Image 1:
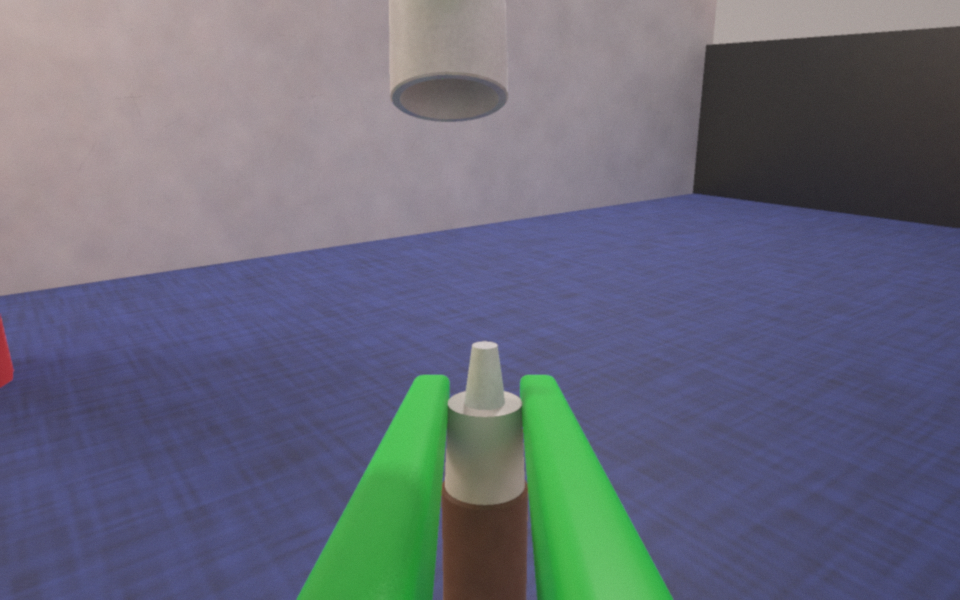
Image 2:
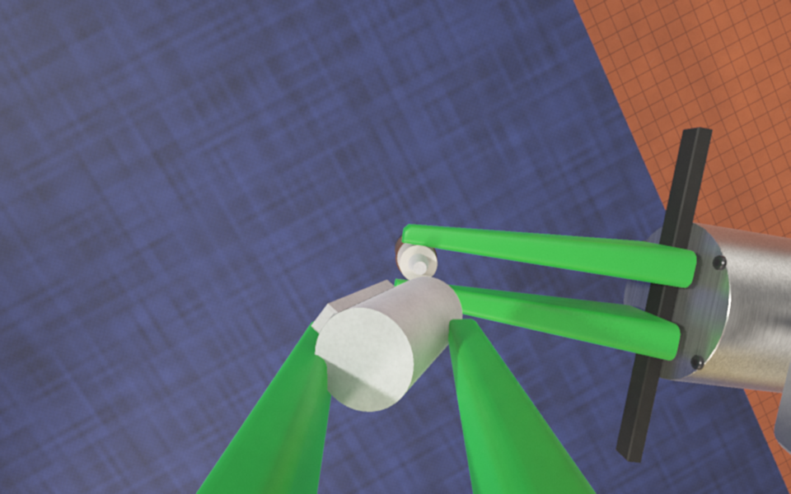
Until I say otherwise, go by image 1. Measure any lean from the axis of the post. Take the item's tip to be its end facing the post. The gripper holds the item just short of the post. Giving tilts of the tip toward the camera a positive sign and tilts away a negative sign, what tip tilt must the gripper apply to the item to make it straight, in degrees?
-19°

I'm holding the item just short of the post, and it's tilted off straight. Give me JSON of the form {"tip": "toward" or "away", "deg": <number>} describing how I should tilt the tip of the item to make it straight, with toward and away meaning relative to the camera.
{"tip": "away", "deg": 19}

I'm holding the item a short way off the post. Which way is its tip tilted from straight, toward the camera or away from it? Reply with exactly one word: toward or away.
toward

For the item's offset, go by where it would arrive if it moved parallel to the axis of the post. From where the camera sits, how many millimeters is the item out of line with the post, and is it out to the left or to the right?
5.5 mm, to the left
